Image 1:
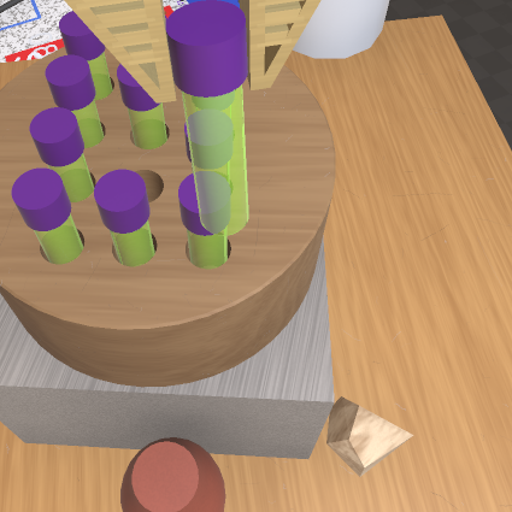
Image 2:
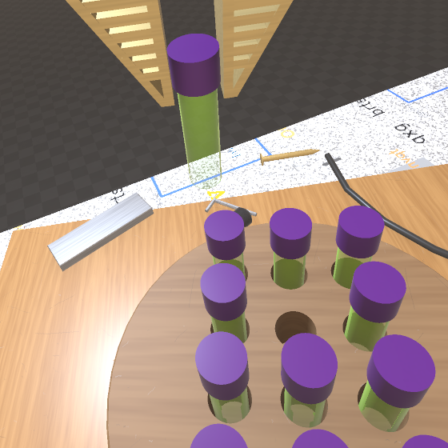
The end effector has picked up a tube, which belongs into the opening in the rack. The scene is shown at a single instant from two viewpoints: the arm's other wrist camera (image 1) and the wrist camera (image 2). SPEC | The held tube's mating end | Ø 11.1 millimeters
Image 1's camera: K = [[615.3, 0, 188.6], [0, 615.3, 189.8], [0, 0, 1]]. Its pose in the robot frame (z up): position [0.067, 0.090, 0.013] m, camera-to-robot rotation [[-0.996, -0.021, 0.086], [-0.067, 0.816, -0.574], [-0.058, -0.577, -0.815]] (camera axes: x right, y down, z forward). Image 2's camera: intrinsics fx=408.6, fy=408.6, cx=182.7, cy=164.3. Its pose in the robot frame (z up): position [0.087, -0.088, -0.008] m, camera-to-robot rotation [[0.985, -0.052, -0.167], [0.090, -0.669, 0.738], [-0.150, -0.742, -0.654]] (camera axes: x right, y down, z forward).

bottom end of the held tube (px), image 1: [224, 218]
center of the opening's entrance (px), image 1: [142, 186]
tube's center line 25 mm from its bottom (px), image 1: [216, 138]
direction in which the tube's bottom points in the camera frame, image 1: [0.10, 0.66, 0.74]
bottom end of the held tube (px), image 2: [205, 177]
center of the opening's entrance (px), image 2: [295, 329]
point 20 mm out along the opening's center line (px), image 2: [297, 298]
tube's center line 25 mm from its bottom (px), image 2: [200, 124]
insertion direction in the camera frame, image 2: [0.15, 0.74, 0.65]
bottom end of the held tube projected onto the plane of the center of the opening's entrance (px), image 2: [216, 244]
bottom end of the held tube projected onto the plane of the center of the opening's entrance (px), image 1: [226, 292]

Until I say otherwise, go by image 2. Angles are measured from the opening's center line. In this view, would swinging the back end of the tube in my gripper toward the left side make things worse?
No

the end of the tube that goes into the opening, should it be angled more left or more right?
right

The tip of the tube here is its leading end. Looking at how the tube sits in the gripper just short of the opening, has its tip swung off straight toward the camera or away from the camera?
Its tip has swung 6° away from the camera.

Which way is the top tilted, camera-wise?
Toward the camera.

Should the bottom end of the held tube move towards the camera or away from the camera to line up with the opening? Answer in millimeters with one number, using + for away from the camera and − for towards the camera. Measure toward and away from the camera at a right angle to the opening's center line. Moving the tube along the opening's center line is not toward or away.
-36

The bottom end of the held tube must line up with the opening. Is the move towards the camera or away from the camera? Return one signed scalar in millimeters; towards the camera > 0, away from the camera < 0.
36

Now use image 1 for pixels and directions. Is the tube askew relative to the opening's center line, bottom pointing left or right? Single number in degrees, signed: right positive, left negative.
2
